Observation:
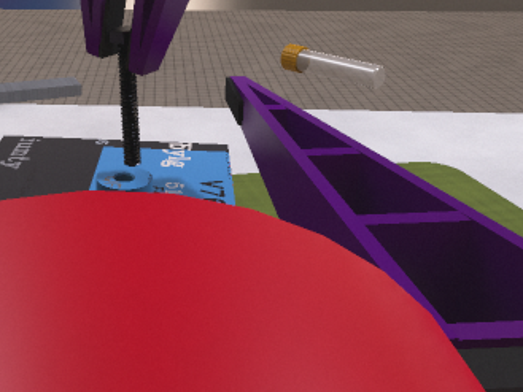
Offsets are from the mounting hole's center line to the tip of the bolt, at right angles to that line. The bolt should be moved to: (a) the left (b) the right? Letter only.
a
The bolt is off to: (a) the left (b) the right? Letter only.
b
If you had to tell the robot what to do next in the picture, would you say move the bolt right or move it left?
I'd say move it left.
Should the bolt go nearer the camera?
Yes
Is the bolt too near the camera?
No
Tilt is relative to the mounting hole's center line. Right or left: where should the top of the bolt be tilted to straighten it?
right
